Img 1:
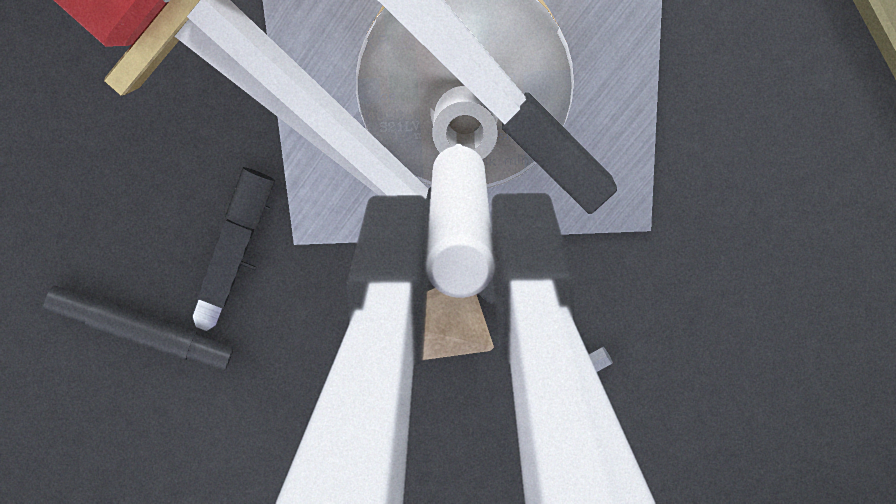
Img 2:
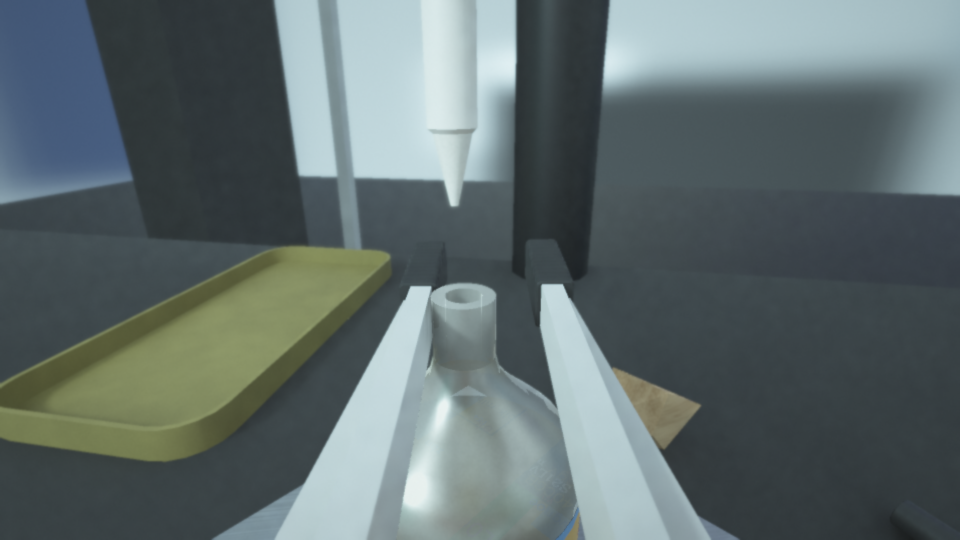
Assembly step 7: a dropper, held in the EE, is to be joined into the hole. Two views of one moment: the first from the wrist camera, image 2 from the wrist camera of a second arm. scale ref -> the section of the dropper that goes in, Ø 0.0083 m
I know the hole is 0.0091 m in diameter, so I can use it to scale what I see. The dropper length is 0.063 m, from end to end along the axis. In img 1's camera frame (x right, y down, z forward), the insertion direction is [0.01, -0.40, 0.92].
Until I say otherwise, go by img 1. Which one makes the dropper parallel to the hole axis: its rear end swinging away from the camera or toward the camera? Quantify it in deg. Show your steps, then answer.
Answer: If it were straight, the dropper would be seen about 17° from end-on
It's seen about 17° from end-on
Its rear end leans 17 - 17 = 0°
Final answer: 0°

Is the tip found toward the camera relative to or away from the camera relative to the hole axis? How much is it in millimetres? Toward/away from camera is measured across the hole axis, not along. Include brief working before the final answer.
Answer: Img 1: tip at [458, 147], hole at [464, 133]
Img 2: tip at [454, 205], hole at [463, 295]
Let g be the gap along the axis, d the offset away from img 1's camera, and s the offset to the right in img 1
s ≈ -1.5 mm
In img 1 it looks 3.0 mm out along the axis: 0.28 g + 0.96 d + 0.01 s = 3.0
In img 2 it looks 19.5 mm out along the axis: 0.92 g + 0.26 d + 0.3 s = 19.5
Solving: g = 22.7 mm, d = -3.5 mm
Final answer: toward, 3.5 mm

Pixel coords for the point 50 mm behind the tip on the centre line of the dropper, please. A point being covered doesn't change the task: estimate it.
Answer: [459, 236]

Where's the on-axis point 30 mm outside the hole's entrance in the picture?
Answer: [465, 173]

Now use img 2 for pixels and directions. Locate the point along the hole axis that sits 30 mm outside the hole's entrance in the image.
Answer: [461, 169]

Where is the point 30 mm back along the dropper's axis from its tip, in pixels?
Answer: [450, 52]

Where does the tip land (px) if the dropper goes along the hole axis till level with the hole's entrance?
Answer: [456, 301]

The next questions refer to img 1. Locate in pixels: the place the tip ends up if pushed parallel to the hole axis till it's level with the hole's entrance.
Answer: [458, 119]

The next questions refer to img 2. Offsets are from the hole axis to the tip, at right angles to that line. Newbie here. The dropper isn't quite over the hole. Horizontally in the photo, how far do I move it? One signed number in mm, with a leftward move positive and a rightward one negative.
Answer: -1.6 mm

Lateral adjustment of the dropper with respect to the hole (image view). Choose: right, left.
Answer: Right
